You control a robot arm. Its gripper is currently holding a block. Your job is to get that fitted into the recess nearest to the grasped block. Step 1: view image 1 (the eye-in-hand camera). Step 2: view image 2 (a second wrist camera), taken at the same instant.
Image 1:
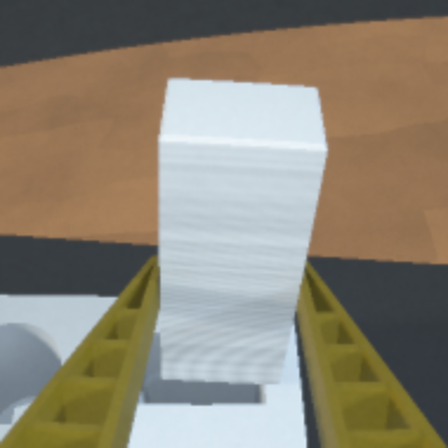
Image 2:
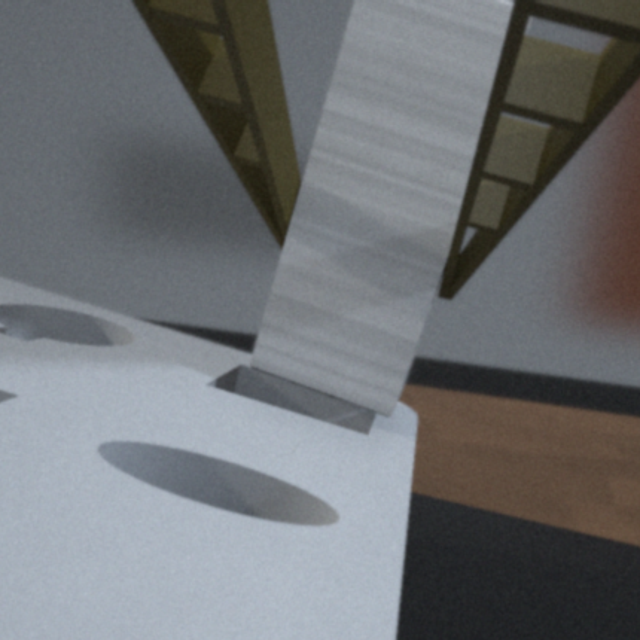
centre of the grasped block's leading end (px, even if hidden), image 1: (221, 351)
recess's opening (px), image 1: (201, 367)
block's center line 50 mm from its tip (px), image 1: (236, 192)
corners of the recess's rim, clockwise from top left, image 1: (142, 331), (261, 331), (266, 404), (137, 404)
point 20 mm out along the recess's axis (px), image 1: (201, 315)
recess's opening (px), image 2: (299, 396)
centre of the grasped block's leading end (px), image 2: (328, 384)
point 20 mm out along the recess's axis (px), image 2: (326, 295)
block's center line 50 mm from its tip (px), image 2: (414, 119)
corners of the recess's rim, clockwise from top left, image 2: (205, 384), (240, 364), (378, 406), (368, 435)
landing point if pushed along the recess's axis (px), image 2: (324, 401)
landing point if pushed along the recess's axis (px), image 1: (221, 360)
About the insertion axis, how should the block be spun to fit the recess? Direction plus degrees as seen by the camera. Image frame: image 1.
CCW 2.3°
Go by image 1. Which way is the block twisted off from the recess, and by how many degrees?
Clockwise, 2.3°
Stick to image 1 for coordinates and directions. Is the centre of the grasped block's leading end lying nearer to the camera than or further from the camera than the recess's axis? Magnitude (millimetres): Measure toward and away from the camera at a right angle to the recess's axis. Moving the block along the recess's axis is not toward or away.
further, 2.2 mm
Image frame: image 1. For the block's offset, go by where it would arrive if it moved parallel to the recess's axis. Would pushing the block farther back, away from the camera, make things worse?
Yes
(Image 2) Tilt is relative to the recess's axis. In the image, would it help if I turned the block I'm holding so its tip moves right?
Yes
